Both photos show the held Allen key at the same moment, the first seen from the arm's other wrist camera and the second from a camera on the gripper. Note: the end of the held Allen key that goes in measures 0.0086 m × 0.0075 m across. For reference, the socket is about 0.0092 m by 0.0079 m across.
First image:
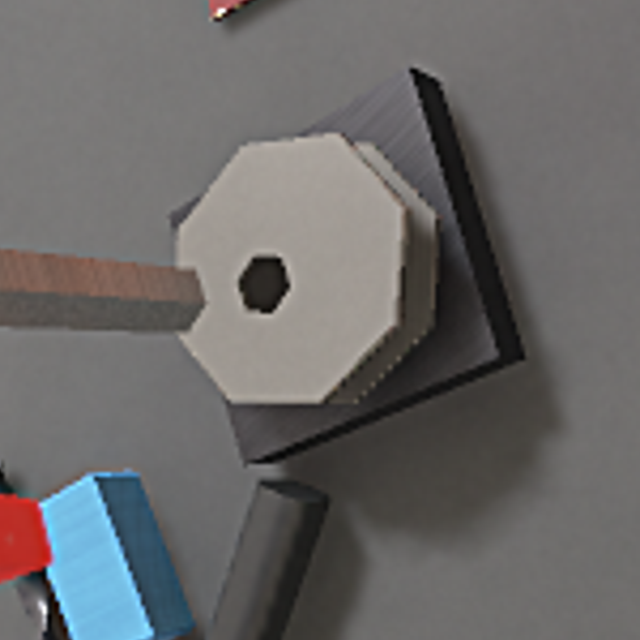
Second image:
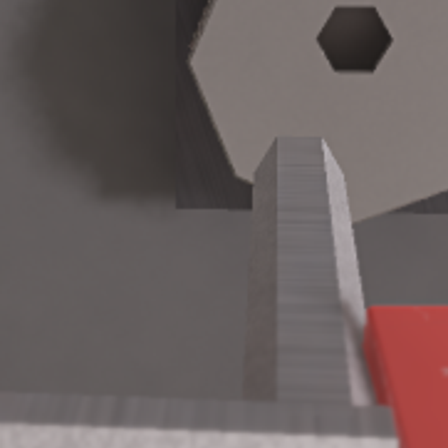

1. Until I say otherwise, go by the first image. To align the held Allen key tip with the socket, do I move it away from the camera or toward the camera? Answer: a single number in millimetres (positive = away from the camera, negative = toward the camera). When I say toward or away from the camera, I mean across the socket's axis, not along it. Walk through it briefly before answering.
Tip at (179,300), socket at (263,284)
Gap along the axis ≈ 35.8 mm
Pushed straight in, it lands at (317,314)
Its miss has a component of 58.2 px toward the camera
Scale that way ≈ 6.11 px/mm
Offset = 58.2 / 6.11 = 9.5 mm
Final answer: 9.5
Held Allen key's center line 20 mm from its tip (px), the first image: (81,293)
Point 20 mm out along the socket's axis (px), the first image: (189,274)
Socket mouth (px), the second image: (354,39)
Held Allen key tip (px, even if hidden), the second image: (298,172)
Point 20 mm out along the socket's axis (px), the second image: (367,74)
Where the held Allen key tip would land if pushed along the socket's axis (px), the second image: (288,93)
